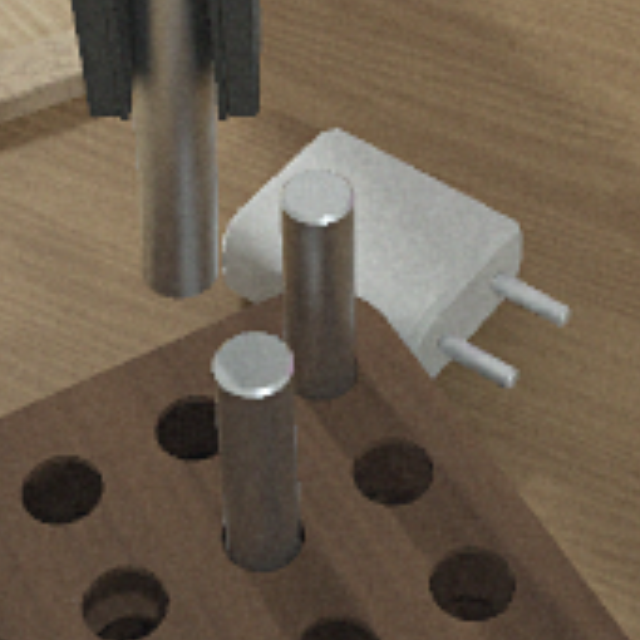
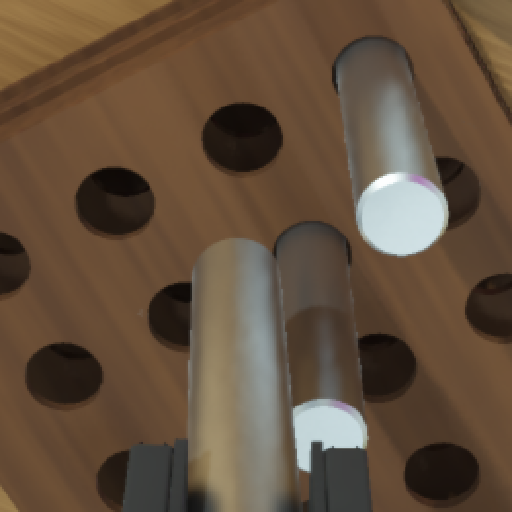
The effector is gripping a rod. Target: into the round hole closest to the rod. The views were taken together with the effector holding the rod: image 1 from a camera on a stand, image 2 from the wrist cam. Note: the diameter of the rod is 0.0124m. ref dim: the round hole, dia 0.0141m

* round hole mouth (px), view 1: (195, 427)
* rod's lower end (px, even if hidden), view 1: (180, 272)
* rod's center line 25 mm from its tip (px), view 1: (176, 162)
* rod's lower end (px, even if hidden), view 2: (236, 275)
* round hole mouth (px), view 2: (242, 140)
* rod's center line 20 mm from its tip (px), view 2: (238, 364)
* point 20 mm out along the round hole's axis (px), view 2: (240, 199)
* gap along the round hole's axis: 41.2 mm
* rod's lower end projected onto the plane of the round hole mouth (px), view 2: (241, 139)
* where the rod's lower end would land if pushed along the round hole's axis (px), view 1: (194, 427)
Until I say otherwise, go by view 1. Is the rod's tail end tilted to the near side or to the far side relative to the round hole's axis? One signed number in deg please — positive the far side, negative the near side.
1
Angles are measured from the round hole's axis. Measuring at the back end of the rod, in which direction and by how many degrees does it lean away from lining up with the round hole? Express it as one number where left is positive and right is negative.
-2°
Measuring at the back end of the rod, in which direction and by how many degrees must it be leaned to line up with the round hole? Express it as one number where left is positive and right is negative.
+2°
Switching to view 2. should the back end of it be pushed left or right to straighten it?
left
